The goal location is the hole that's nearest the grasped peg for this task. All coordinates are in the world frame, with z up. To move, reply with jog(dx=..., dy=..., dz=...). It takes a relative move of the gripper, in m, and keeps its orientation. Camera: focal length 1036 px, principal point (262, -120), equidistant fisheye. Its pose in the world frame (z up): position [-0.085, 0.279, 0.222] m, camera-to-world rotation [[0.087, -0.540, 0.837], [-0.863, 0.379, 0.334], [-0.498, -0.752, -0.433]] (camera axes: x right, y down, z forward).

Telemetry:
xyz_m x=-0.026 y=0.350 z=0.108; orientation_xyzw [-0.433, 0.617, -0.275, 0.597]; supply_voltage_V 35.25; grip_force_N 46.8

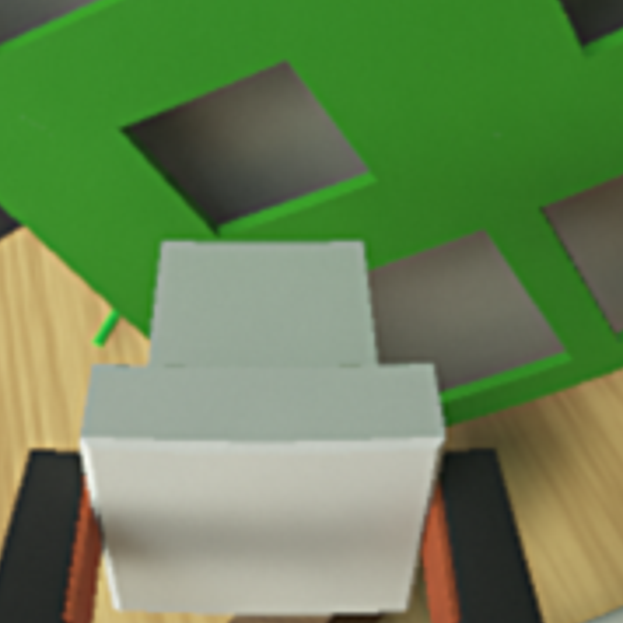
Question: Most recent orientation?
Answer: [-0.433, 0.617, -0.275, 0.597]

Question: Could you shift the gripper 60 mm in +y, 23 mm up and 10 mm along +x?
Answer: jog(dx=0.010, dy=0.060, dz=0.023)

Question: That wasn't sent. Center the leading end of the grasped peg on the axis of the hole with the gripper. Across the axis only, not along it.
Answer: jog(dx=0.000, dy=-0.003, dz=0.011)
